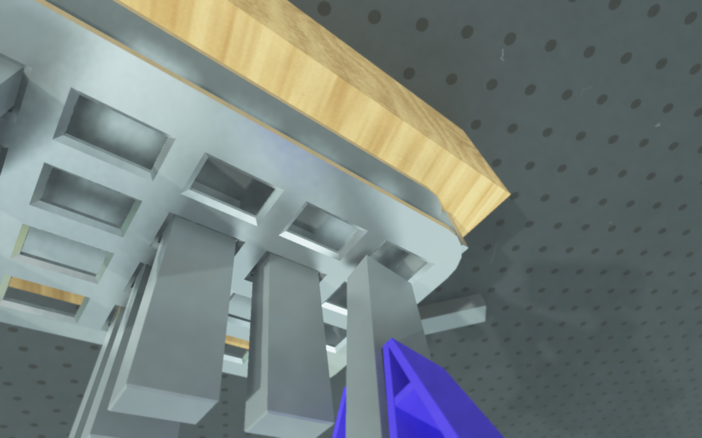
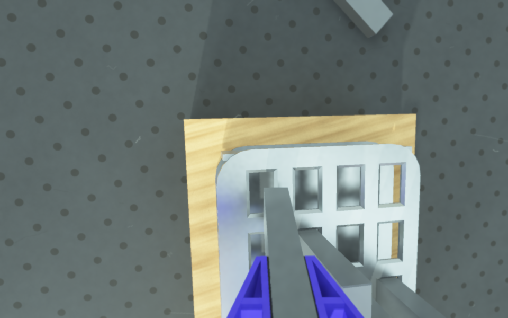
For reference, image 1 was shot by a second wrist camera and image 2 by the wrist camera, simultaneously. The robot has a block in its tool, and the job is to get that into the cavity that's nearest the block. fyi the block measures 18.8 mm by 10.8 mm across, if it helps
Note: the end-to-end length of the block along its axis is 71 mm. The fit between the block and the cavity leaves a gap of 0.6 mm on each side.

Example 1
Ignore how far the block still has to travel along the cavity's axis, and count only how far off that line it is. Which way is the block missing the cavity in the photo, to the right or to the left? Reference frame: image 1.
It's missing it to the left.

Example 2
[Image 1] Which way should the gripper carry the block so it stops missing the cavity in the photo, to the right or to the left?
It should carry it to the right.

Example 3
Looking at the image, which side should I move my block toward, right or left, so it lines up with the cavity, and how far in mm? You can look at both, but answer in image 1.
Right, 7.0 mm

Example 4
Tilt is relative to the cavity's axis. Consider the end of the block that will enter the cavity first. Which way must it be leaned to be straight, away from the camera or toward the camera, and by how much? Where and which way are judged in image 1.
Toward the camera, 18°

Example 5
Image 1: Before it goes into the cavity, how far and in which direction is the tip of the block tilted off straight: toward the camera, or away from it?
18° away from the camera

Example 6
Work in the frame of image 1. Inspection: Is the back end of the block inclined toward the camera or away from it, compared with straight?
The back end is inclined 18° toward the camera.

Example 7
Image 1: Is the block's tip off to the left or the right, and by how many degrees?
The right, 3°
